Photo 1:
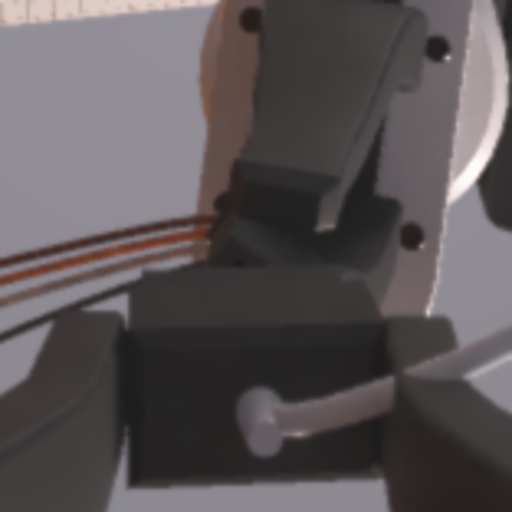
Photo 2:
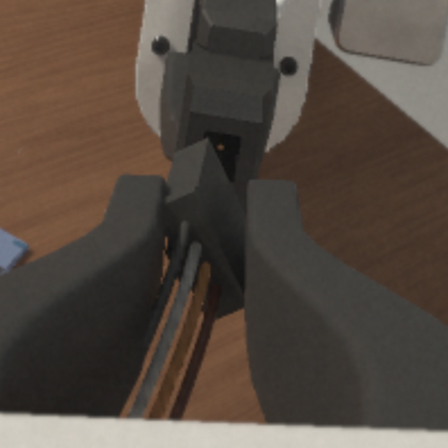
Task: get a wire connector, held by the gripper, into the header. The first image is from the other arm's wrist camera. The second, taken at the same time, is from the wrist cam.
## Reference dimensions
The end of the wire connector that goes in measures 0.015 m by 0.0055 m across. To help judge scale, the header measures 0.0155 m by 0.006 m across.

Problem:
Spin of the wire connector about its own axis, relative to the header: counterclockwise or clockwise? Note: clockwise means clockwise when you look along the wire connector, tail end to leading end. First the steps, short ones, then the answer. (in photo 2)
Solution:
Across its leading end, its midline runs from (197, 197) to (230, 182)
Matched to the header, that would run from (195, 186) to (232, 193)
So it's rolled about 35° counterclockwise
=> Counterclockwise
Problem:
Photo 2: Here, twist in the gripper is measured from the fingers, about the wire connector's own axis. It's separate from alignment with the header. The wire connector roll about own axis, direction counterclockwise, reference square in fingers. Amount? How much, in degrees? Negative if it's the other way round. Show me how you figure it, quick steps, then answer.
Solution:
Across its leading end, its midline runs from (197, 197) to (230, 182)
Square in the fingers, that would run from (195, 188) to (232, 191)
So it's rolled about 27° counterclockwise
=> 27
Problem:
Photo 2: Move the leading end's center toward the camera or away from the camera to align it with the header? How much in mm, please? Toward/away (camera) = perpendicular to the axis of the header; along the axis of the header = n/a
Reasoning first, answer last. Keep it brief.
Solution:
Photo 2: leading end at (213, 189), header at (216, 178)
Photo 1: leading end at (270, 292), header at (238, 321)
Let g be the gap along the axis, d the offset away from photo 2's camera, and s the offset to the right in photo 2
s ≈ -0.2 mm
In photo 2 it looks 1.6 mm out along the axis: 0.53 g + 0.85 d = 1.6
In photo 1 it looks 4.4 mm across the axis (right is positive): -0.96 d + 0.29 s = 4.4
Solving: g = 10.5 mm, d = -4.6 mm
=> Away, 4.6 mm
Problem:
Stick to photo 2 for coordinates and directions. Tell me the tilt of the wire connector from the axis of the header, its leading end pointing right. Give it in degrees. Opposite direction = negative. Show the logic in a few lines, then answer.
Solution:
Leading end at (213, 189)
10 mm back along its center line: (207, 223)
If it were straight, that would be at (209, 231)
The difference has a component of 2.9 px left
At about 7.24 px/mm, that's 2.9 / 7.24 = 0.4 mm
Its tail end leans asin(0.4 / 10) = 2° that way, so its leading end points right
=> 2
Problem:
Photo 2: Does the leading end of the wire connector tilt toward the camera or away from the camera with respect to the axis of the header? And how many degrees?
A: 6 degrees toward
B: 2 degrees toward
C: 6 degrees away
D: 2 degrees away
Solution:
C
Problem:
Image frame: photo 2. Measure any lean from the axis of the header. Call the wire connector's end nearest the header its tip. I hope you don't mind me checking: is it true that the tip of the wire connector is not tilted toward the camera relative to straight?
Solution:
Yes
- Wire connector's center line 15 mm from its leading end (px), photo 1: (270, 259)
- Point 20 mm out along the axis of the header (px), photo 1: (224, 264)
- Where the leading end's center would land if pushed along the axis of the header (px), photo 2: (218, 151)
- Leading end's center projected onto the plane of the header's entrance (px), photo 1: (280, 323)
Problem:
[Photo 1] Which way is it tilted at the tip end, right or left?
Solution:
left
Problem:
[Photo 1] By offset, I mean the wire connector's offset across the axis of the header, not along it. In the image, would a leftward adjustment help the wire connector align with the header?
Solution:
Yes
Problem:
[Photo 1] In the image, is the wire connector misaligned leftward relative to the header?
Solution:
No
